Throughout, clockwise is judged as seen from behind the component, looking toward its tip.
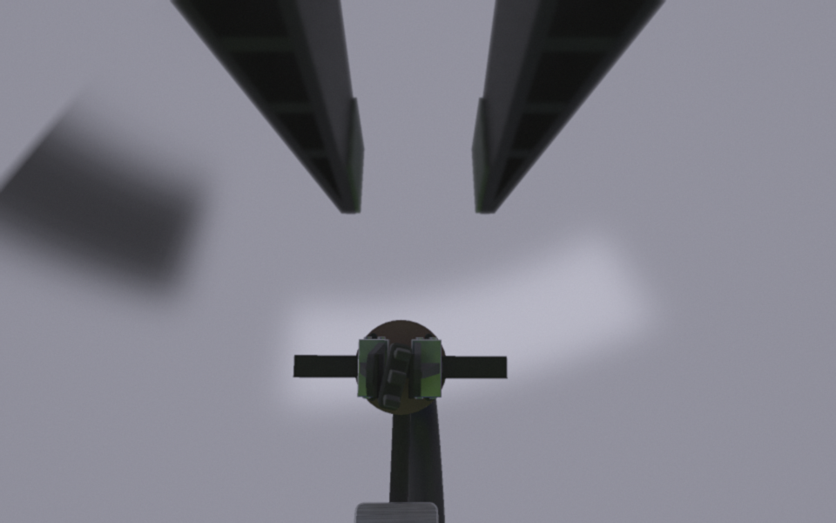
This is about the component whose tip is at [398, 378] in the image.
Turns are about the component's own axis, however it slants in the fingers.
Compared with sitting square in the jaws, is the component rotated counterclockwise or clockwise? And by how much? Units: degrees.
13° counterclockwise
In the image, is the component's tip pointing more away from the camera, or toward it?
toward
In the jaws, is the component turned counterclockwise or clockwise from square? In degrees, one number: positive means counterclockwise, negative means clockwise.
13
